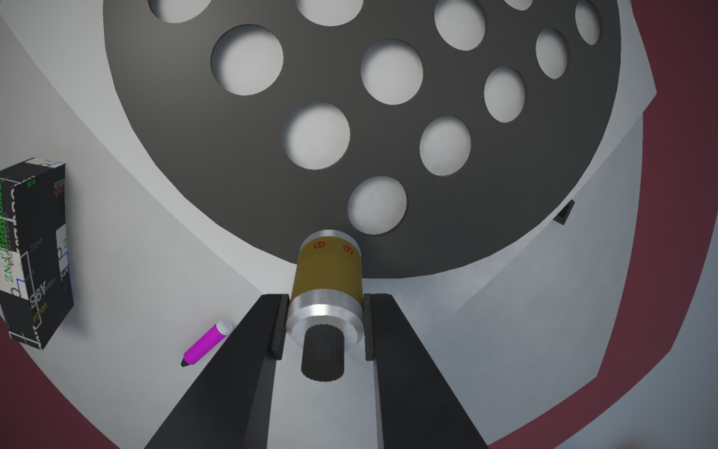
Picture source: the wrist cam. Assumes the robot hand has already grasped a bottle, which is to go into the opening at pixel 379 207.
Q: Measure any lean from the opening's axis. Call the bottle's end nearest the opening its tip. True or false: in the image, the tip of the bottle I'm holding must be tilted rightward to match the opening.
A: False

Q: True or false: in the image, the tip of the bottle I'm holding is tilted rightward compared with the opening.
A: True

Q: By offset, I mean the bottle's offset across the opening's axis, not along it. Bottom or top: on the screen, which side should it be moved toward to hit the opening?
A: top

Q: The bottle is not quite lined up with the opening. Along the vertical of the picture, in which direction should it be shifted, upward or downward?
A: Upward

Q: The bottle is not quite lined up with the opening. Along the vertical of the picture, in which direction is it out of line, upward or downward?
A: Downward

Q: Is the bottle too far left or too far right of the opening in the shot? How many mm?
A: Left, 24.6 mm

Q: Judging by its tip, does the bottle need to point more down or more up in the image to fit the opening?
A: down

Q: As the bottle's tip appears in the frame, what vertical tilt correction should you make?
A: Tip tilted down
